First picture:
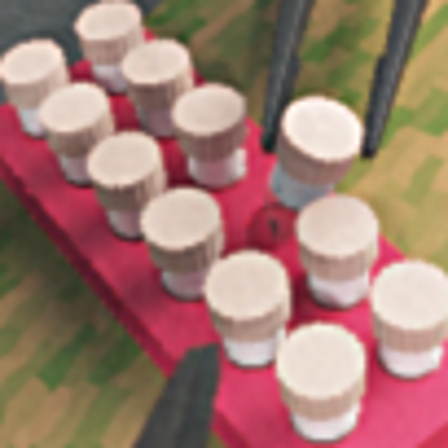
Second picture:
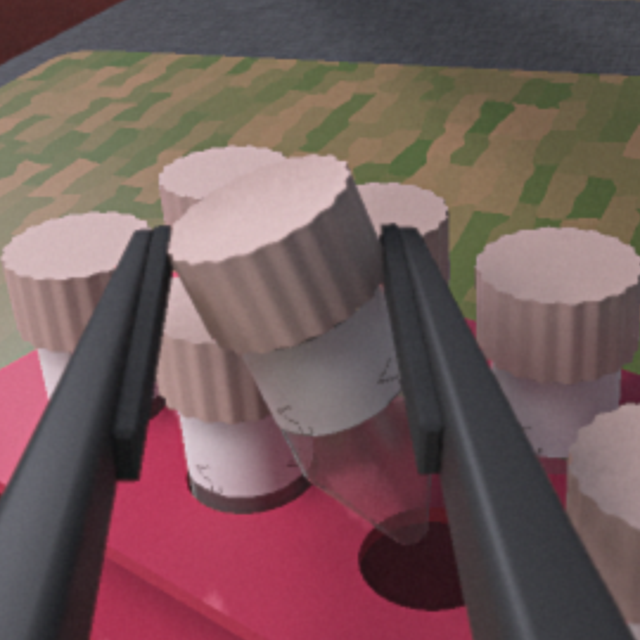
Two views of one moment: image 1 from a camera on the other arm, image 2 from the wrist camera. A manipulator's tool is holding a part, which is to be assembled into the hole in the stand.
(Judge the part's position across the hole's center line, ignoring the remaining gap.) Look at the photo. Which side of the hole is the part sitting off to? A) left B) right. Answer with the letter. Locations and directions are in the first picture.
B
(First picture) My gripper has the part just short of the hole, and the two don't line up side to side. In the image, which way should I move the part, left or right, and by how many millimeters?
Left, 1.2 mm
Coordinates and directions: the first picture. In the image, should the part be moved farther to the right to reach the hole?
No
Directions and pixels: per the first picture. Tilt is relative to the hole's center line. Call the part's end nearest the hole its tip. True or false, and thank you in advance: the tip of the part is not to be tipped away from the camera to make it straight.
True
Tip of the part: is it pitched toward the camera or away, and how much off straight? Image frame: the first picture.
Away, 5°
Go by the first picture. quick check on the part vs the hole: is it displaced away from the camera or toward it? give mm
toward the camera, 4.6 mm
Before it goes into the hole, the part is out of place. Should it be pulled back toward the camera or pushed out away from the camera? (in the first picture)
Pushed out
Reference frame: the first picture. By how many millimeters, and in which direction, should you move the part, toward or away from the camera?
4.6 mm away from the camera
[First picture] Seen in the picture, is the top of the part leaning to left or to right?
right
